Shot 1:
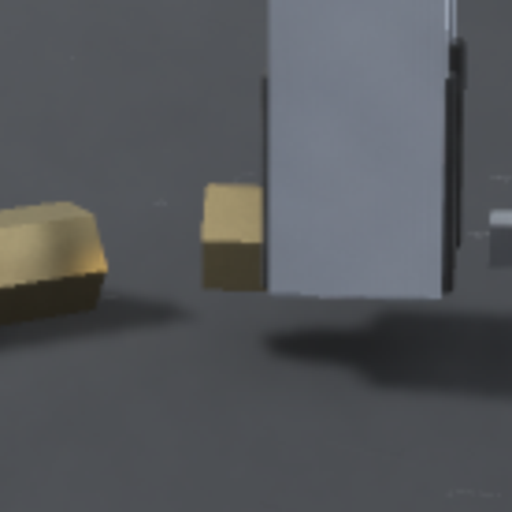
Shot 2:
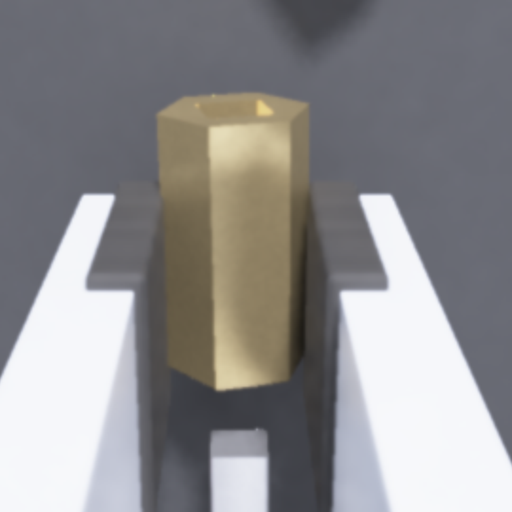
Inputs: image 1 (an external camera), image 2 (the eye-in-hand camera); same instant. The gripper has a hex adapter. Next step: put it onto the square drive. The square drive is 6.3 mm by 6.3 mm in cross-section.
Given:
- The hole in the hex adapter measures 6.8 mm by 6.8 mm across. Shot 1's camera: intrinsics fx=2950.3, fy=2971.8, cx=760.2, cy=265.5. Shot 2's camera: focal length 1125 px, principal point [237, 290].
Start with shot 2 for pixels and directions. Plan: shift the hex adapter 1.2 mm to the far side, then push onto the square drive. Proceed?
Not yet. That move goes the wrong way. Twist the hex adapter 13° clockwise, as seen from its rear end. Shift the hex adapter 1.2 mm to the near side. Then push it straight on.
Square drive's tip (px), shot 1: [489, 238]
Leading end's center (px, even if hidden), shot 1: [416, 244]
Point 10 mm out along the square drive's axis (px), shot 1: [415, 236]
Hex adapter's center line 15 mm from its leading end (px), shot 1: [305, 240]
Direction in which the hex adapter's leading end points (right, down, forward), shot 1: [1.00, 0.04, 0.08]
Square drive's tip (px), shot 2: [239, 443]
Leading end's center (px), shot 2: [238, 359]
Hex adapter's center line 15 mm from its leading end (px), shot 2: [236, 231]
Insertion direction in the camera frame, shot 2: [0.01, 0.93, 0.37]
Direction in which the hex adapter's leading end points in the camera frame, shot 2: [0.02, 0.93, 0.38]
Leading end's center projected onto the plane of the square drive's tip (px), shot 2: [239, 438]
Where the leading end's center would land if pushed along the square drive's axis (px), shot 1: [489, 247]

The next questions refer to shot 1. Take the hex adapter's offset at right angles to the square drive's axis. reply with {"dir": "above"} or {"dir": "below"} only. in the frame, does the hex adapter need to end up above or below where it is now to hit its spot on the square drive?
{"dir": "above"}

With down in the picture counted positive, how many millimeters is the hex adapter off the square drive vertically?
1.2 mm
